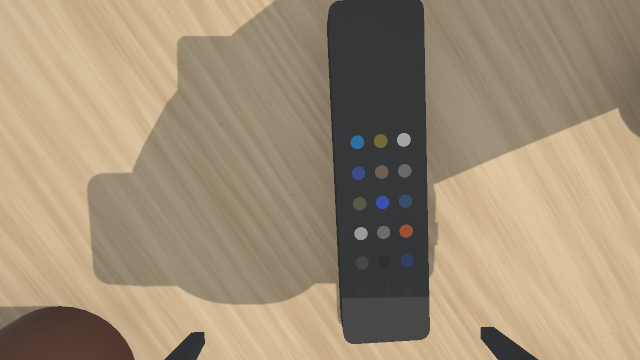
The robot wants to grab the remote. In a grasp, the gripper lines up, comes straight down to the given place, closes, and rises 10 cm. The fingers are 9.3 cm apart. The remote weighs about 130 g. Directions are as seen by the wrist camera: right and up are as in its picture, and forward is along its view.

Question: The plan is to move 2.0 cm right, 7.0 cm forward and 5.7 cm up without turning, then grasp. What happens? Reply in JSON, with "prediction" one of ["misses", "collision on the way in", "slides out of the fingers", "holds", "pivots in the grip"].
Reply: {"prediction": "holds"}

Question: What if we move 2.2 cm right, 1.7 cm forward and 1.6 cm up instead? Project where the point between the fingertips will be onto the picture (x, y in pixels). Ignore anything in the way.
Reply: [397, 272]

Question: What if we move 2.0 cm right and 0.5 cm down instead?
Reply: [403, 350]

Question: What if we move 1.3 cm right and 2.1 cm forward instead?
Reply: [373, 311]
